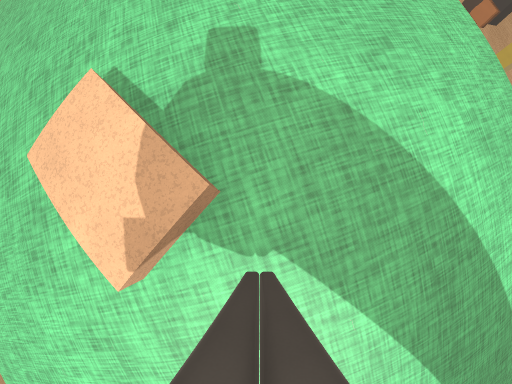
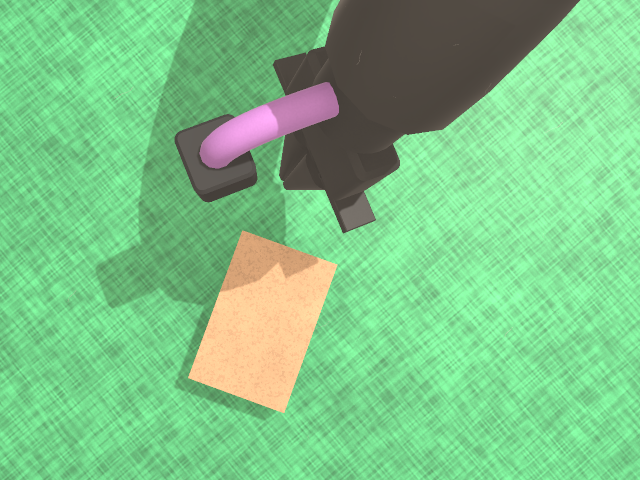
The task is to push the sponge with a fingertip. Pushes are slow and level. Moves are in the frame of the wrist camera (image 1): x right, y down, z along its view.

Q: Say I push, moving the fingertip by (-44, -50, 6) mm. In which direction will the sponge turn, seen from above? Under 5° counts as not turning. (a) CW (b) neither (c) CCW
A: c
